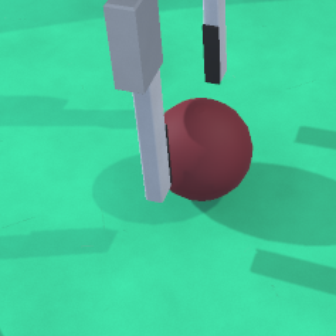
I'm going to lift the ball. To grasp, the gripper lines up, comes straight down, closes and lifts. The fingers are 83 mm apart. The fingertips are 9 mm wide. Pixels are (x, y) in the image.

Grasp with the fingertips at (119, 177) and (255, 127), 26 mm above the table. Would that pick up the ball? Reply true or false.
true
